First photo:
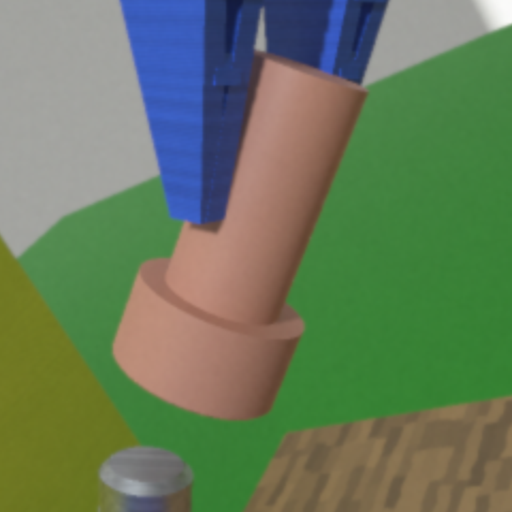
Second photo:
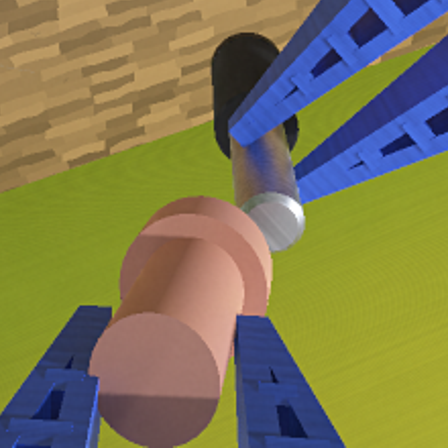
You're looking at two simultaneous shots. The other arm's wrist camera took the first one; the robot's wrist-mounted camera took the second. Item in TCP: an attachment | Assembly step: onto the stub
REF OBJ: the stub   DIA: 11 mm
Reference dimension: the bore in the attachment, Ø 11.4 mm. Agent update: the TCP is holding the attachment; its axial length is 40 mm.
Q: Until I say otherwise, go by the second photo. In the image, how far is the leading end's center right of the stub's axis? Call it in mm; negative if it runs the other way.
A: -11.2

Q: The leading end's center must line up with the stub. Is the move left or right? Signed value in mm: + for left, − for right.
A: -11.2

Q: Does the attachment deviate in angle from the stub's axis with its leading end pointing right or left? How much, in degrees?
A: 7 degrees right

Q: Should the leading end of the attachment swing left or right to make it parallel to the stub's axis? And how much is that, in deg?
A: 7 degrees left

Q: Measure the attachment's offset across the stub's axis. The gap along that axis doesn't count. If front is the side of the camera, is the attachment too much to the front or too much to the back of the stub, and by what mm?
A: Too much to the back, 1.4 mm.

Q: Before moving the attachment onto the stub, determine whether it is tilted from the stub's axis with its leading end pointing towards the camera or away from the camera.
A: Away
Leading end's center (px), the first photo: (192, 373)
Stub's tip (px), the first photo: (146, 463)
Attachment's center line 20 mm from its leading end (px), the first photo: (246, 229)
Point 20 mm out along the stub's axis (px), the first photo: (152, 300)
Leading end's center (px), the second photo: (202, 264)
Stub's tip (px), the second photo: (271, 226)
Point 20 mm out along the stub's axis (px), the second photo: (282, 303)
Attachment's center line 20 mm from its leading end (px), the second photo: (182, 312)
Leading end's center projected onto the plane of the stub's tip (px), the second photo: (202, 238)
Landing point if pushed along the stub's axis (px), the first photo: (189, 429)
